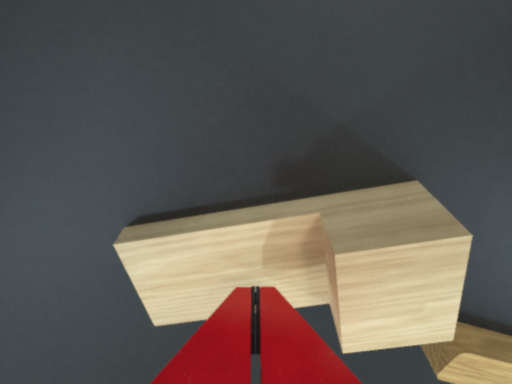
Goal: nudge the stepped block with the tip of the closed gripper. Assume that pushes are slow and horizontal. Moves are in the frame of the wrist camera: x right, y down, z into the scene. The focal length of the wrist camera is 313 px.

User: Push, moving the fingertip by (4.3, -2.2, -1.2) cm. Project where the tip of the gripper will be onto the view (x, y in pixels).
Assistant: (366, 249)

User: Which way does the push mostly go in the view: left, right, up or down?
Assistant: right

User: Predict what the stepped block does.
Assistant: It slides, and turns clockwise by about 10° (seen from above).

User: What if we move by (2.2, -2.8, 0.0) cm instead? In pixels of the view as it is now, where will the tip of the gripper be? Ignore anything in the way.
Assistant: (306, 231)

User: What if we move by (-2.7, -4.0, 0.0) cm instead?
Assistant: (193, 201)

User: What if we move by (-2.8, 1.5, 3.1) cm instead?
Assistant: (201, 305)

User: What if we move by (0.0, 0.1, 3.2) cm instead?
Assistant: (255, 277)
